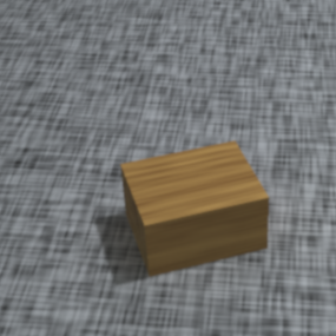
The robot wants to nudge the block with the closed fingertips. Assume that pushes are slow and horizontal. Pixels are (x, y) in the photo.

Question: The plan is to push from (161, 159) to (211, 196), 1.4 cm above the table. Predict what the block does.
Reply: It slides, and turns clockwise by about 15° (seen from above).
